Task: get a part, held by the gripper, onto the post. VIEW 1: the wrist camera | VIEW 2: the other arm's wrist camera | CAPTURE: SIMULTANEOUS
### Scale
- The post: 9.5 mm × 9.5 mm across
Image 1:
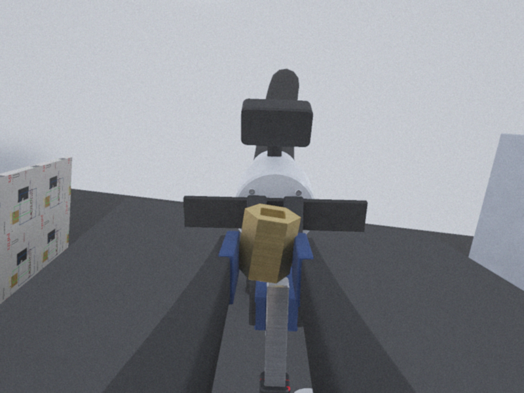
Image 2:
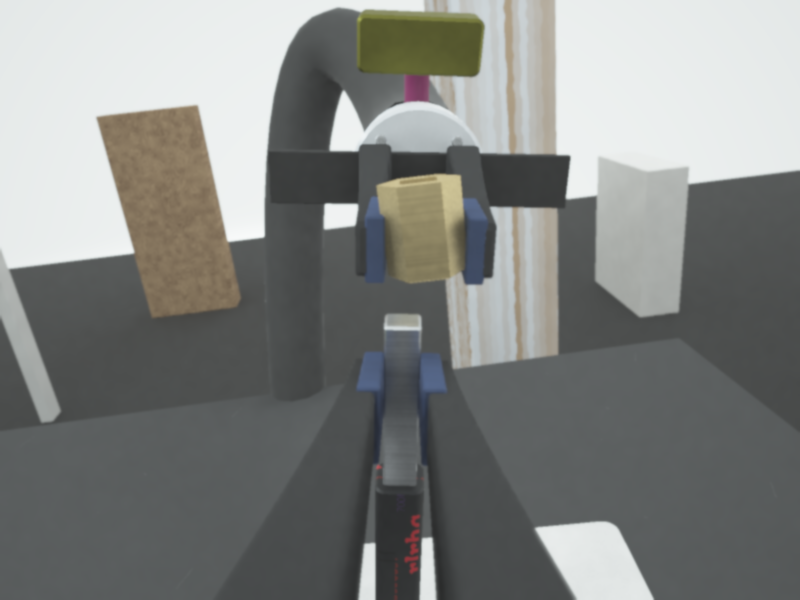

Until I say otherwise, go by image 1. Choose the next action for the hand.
Tilt the part's rear end 7.9° left and 3.5° to the far side, pivoting on its leading end. Shift the part 6.5 mm right and 11.6 mm to the far side. Then push it straight on.
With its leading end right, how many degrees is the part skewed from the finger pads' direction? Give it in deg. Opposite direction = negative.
-7.9
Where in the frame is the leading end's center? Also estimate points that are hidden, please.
(262, 270)
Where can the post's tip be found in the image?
(277, 281)
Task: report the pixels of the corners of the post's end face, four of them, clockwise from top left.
(268, 276), (286, 277), (287, 285), (268, 284)
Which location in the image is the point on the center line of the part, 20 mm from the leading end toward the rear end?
(270, 224)
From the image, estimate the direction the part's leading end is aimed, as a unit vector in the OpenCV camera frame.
[-0.16, 0.95, 0.26]
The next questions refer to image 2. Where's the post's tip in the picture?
(402, 320)
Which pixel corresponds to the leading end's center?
(428, 271)
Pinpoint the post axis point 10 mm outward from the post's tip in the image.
(403, 284)
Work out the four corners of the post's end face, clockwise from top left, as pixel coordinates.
(387, 313), (418, 314), (418, 326), (386, 326)
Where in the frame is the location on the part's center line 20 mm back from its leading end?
(420, 199)
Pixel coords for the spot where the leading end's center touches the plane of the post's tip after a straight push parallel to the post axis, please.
(427, 304)
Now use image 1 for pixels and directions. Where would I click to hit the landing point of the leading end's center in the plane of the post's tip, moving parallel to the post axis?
(262, 292)
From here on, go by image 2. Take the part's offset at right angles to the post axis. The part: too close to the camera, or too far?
Too far
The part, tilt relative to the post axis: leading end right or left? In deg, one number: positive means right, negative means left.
+7.9
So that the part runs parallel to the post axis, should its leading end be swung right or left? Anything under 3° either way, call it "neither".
Left
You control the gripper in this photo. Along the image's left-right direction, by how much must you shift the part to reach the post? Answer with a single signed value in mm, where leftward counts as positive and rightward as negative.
+6.4 mm
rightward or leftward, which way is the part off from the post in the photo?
rightward
